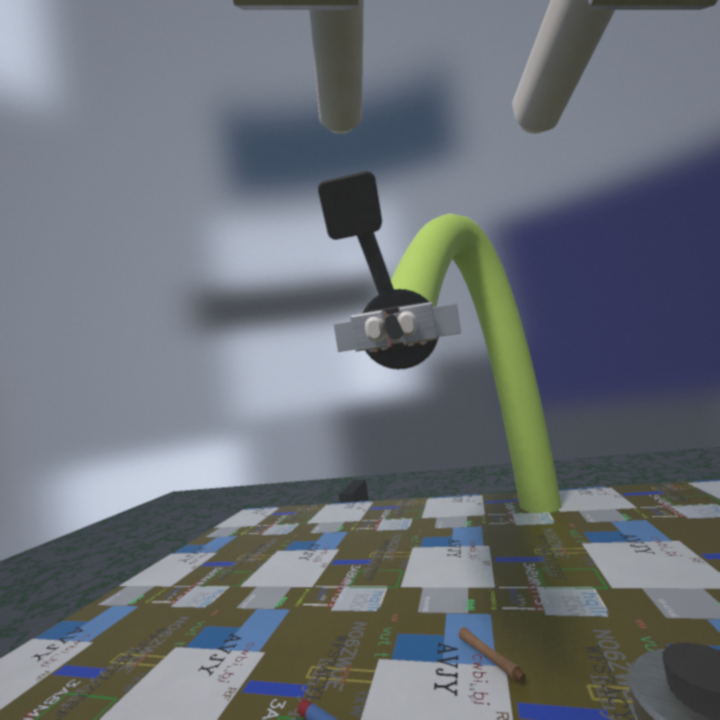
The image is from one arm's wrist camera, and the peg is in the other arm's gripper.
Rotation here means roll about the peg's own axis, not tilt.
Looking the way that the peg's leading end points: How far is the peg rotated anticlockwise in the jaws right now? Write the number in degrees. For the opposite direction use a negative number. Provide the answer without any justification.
-16
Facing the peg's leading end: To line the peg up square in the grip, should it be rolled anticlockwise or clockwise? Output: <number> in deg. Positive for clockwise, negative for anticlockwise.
16
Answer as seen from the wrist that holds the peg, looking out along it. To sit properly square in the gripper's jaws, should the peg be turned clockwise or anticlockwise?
Anticlockwise
